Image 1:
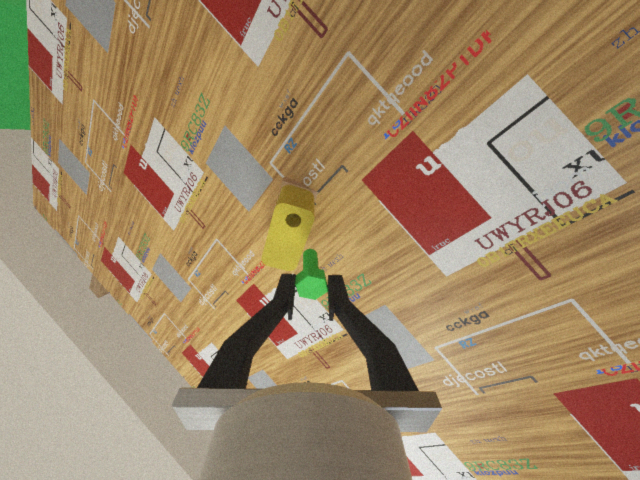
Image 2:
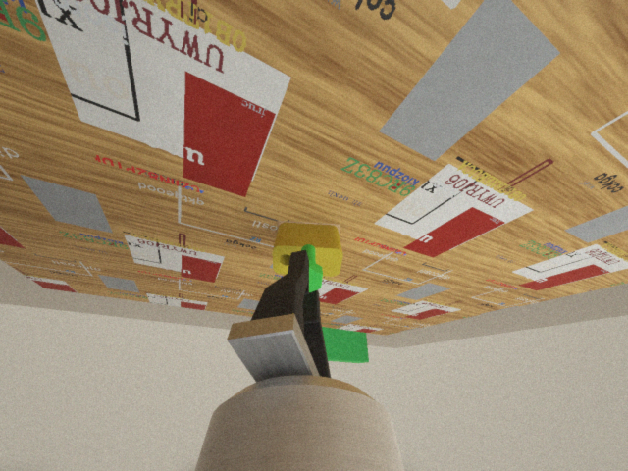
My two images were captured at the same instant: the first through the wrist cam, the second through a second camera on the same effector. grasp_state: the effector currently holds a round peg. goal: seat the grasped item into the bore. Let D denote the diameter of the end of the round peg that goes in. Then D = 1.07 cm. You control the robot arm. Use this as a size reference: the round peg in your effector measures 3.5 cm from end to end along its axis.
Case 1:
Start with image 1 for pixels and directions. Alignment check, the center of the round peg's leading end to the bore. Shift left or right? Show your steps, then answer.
Leading end at (310, 254), bore at (293, 220)
Gap along the axis ≈ 10.8 mm
Pushed straight in, it lands at (310, 246)
Its miss has a component of 19.0 px right
Scale that way ≈ 1.35 px/mm
Offset = 19.0 / 1.35 = 14.1 mm
Answer: left

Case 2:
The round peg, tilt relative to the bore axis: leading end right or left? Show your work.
Leading end at (310, 254)
30 mm back along its center line: (311, 282)
If it were straight, that would be at (309, 282)
The difference has a component of 2.1 px right
At about 1.62 px/mm, that's 2.1 / 1.62 = 1.3 mm
Its back end leans asin(1.3 / 30) = 2° that way, so its leading end points left
Answer: left

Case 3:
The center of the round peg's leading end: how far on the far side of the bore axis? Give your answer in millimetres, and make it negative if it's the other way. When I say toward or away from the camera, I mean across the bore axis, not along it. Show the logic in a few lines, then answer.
Image 1: leading end at (310, 254), bore at (293, 220)
Image 2: leading end at (308, 250), bore at (286, 260)
Let g be the gap along the axis, d the offset away from image 1's camera, and s the offset to the right in image 1
s ≈ 14.1 mm
In image 1 it looks 22.5 mm out along the axis: 0.46 g + 0.89 d - 0.08 s = 22.5
In image 2 it looks -9.5 mm out along the axis: 0.61 g - 0.26 d - 0.75 s = -9.5
Solving: g = 10.7 mm, d = 21.0 mm
Answer: 21.0
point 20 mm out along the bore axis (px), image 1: (291, 234)
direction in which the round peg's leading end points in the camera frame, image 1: [-0.06, -0.52, 0.86]
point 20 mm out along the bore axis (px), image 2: (283, 276)
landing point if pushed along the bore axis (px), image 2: (308, 242)

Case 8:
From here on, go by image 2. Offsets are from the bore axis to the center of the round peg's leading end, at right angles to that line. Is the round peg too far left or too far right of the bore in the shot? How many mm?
Right, 16.6 mm

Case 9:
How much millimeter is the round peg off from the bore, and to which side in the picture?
16.6 mm to the right
